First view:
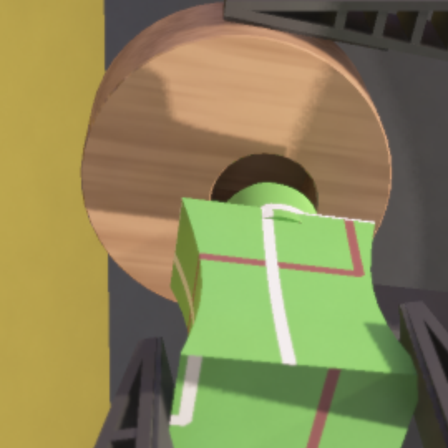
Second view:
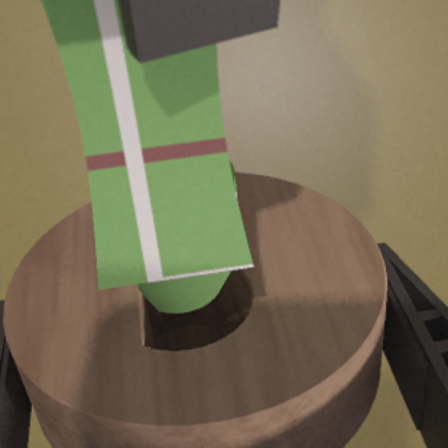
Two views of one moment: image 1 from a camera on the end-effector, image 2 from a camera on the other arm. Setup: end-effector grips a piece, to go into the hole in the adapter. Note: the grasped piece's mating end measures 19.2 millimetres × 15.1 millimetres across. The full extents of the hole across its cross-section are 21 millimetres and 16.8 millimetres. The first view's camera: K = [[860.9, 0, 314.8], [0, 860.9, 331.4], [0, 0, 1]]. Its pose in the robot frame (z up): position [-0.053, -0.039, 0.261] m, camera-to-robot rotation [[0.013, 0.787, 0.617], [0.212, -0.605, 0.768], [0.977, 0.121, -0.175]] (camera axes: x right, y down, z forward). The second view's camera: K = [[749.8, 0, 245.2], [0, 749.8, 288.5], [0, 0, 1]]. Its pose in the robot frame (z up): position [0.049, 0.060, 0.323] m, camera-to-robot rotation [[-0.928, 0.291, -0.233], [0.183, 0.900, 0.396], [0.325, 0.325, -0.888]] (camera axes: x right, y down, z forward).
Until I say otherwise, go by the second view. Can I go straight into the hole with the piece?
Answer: Yes. It's lined up and straight, so guide it straight in.
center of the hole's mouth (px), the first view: [264, 203]
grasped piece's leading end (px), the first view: [265, 211]
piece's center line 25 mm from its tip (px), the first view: [275, 284]
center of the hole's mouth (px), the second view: [183, 299]
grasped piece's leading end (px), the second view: [180, 284]
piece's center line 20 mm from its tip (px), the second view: [161, 170]
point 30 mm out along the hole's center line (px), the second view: [153, 123]
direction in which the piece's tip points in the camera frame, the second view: [0.06, 0.75, 0.66]
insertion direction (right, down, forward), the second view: [0.07, 0.75, 0.66]
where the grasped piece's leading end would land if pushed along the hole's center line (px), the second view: [182, 299]
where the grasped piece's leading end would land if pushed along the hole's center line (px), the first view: [264, 203]
